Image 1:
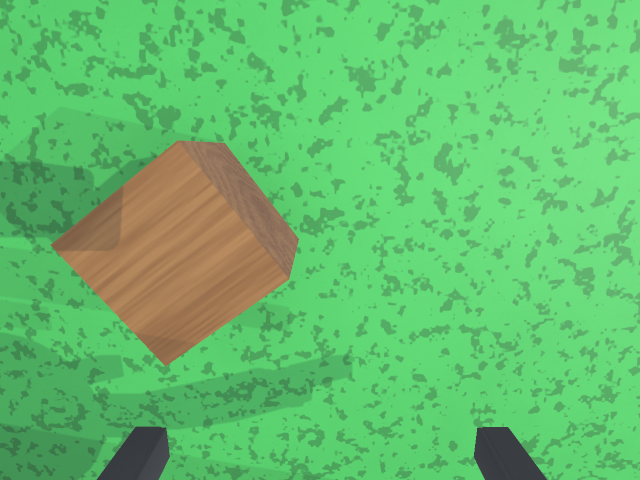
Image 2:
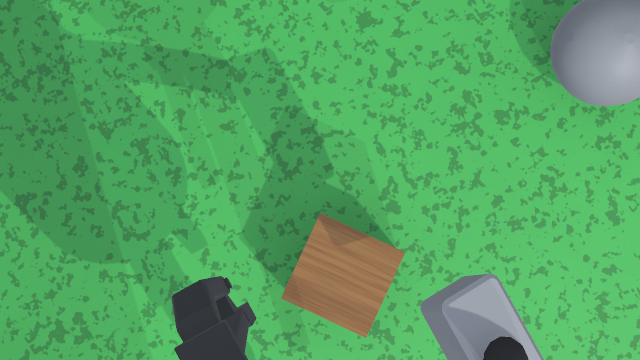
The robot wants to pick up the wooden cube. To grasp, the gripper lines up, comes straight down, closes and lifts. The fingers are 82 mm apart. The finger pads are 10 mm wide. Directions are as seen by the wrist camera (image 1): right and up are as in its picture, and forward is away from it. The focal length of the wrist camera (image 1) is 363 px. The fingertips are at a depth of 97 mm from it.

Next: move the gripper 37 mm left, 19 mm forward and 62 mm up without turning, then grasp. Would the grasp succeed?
Yes.
